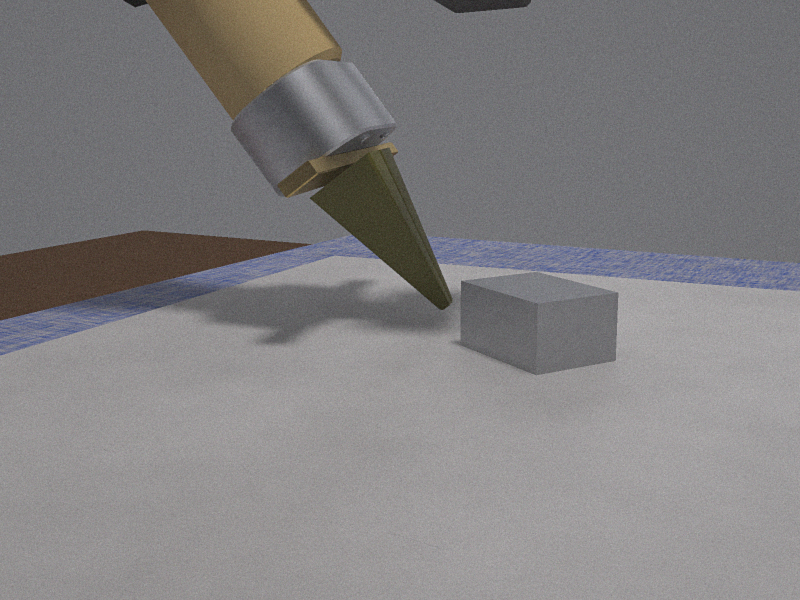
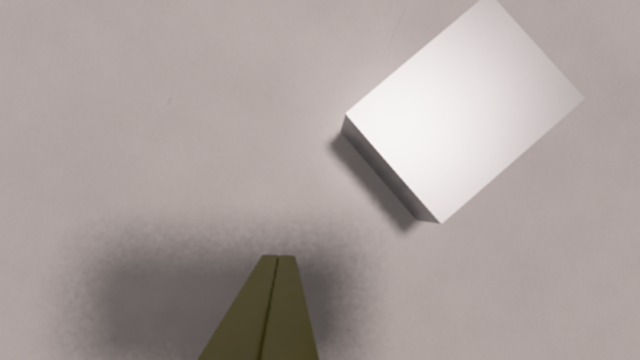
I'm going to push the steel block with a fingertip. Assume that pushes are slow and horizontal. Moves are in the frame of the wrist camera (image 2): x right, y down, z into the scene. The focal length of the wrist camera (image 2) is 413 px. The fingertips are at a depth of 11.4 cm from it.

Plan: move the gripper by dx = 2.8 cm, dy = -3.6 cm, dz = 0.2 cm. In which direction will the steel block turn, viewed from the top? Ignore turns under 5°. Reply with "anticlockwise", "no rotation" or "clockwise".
clockwise
